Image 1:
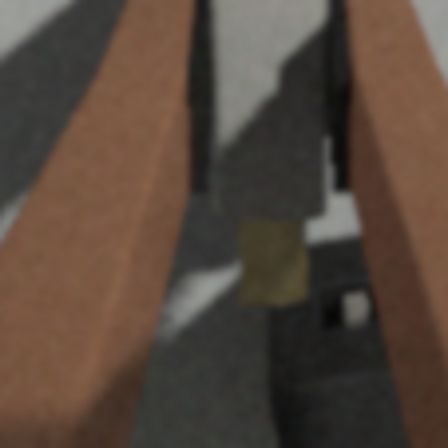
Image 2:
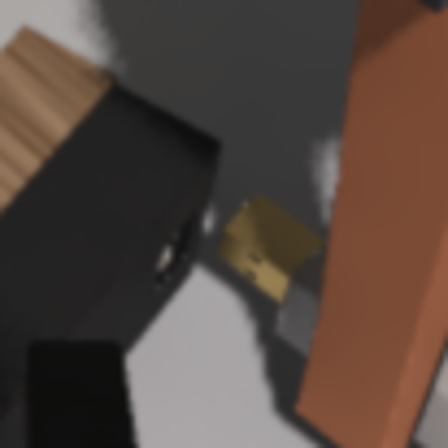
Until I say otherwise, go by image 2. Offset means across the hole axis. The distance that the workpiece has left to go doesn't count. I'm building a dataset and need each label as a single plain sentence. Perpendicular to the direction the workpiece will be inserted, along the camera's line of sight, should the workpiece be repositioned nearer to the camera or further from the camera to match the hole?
It should be repositioned nearer to the camera.
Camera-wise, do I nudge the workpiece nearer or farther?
nearer
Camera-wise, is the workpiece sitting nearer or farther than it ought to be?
farther
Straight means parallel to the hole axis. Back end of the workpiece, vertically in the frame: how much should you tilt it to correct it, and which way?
8°, up
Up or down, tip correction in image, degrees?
Down 8°
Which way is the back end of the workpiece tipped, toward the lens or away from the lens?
Toward the lens
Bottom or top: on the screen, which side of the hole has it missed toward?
top
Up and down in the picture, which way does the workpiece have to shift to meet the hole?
Down
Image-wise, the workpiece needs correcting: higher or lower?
Lower
